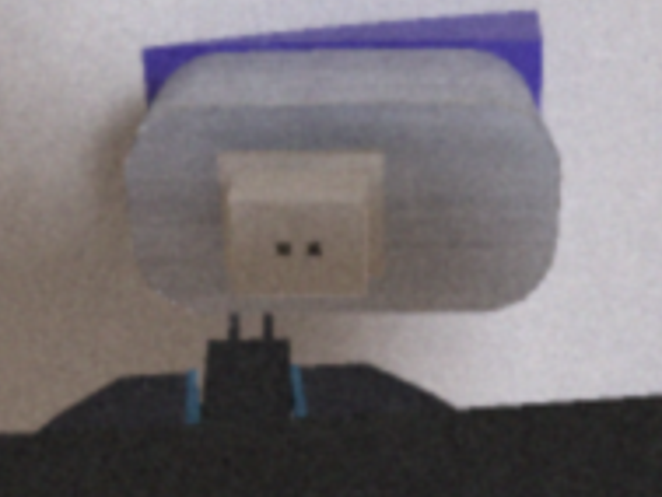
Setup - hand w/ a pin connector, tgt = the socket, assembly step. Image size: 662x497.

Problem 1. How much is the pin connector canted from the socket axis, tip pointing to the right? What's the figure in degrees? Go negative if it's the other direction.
-4
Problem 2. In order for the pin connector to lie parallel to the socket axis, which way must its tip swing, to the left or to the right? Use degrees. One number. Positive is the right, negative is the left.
4
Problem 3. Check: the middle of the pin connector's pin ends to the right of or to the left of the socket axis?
Left
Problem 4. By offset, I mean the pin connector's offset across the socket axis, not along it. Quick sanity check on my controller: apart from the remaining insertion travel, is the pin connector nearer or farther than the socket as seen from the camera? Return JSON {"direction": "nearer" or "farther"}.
{"direction": "farther"}
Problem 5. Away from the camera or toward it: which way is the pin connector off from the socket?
away
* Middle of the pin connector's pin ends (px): (251, 317)
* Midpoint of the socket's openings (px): (298, 249)
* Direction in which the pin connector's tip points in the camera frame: [0.07, -0.49, 0.87]
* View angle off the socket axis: 25°
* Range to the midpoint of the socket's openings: 13.0 cm
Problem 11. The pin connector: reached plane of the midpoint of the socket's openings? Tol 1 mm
No
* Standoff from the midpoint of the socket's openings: 13 mm
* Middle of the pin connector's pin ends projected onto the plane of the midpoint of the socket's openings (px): (261, 266)
